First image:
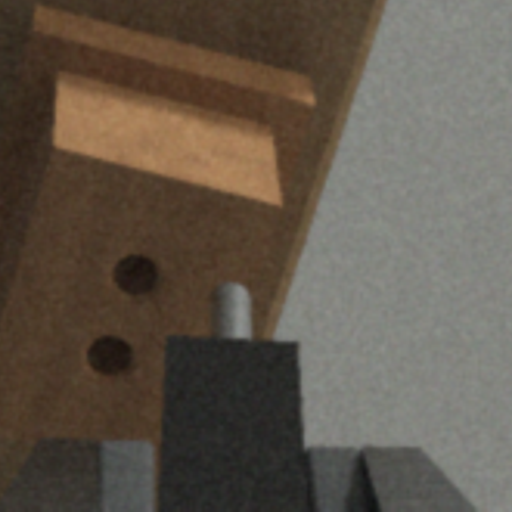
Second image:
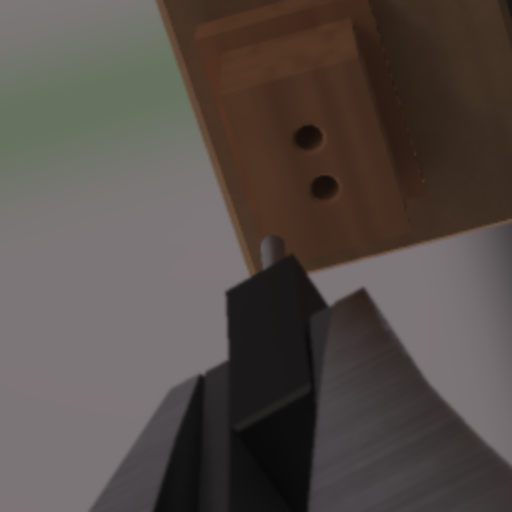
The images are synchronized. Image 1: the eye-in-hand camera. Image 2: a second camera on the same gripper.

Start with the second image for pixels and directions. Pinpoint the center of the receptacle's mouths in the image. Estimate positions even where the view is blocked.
(317, 164)
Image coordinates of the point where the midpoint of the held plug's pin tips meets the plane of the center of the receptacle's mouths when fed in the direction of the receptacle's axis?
(286, 220)
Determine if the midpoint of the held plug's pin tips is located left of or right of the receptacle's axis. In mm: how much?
left, 3.1 mm
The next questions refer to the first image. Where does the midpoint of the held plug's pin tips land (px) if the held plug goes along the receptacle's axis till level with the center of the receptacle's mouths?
(221, 265)
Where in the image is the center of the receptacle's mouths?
(122, 318)
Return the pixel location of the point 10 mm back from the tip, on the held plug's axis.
(228, 472)
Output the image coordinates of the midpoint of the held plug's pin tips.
(228, 346)
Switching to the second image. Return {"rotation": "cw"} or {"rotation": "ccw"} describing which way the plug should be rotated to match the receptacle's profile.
{"rotation": "cw"}
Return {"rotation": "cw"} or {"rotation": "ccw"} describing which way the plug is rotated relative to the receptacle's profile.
{"rotation": "ccw"}
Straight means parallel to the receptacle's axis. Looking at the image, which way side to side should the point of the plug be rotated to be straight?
Right
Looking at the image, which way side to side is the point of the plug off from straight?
Left
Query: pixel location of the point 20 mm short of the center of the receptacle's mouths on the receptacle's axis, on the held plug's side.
(331, 301)
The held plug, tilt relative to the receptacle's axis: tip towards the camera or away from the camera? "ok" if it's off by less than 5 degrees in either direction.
ok
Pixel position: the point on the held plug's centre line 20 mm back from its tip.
(310, 431)
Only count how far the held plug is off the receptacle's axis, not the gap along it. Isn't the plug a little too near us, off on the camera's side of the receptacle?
No
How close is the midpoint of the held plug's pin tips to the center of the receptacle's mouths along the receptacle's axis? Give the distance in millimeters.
7.4 mm
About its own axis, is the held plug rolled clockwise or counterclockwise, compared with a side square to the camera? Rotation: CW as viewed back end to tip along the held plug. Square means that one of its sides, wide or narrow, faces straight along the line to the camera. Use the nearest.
counterclockwise
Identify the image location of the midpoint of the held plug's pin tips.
(288, 269)
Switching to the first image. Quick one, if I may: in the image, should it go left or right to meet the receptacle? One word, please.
left
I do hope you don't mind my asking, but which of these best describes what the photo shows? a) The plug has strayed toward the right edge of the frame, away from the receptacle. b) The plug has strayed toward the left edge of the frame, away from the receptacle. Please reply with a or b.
a
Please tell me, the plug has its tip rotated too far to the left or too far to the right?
Too far to the right.
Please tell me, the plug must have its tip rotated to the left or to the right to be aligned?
To the left.
